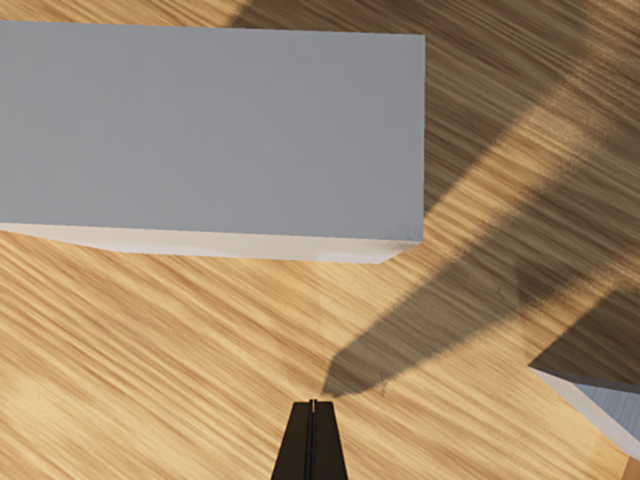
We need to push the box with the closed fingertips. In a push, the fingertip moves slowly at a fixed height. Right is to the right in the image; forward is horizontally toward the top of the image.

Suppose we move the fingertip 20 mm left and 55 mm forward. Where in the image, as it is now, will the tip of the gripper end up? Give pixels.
[249, 219]

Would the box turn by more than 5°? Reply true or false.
false

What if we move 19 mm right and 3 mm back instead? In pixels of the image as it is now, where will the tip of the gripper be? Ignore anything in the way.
[381, 424]

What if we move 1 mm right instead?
[315, 411]

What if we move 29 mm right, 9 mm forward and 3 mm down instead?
[411, 376]

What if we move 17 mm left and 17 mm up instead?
[239, 434]

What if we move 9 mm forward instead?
[313, 379]
